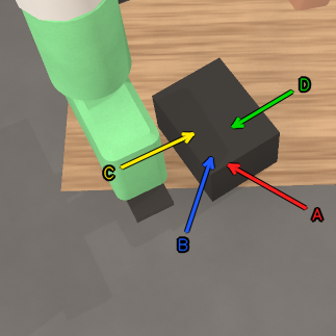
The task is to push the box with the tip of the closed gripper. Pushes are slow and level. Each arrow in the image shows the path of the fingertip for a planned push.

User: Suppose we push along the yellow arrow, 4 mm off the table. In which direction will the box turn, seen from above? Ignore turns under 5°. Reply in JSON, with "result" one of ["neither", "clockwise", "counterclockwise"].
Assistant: {"result": "clockwise"}
